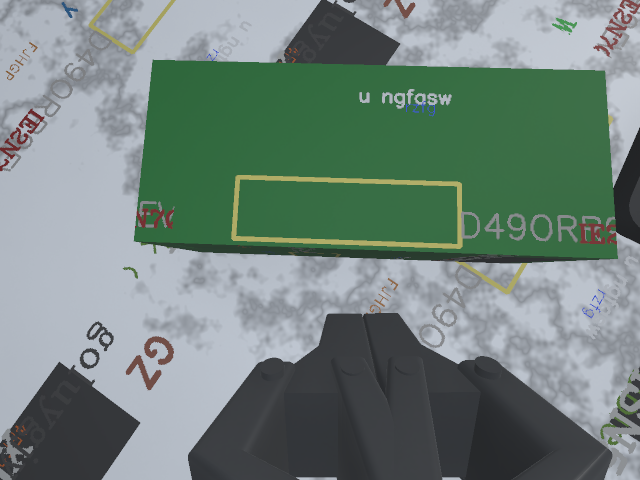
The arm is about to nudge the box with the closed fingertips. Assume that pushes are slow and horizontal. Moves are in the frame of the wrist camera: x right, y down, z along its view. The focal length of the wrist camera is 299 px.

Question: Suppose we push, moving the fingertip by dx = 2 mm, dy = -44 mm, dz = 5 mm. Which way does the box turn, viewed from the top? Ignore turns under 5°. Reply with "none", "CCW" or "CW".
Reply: none

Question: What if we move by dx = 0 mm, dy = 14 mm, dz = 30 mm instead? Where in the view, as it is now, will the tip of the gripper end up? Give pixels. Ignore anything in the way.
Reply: (350, 354)

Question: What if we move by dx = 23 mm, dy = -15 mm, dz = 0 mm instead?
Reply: (443, 291)

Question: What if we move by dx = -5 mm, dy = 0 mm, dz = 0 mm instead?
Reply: (344, 347)

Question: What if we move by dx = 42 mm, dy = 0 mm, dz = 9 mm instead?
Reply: (492, 336)

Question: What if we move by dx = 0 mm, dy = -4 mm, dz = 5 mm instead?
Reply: (359, 328)
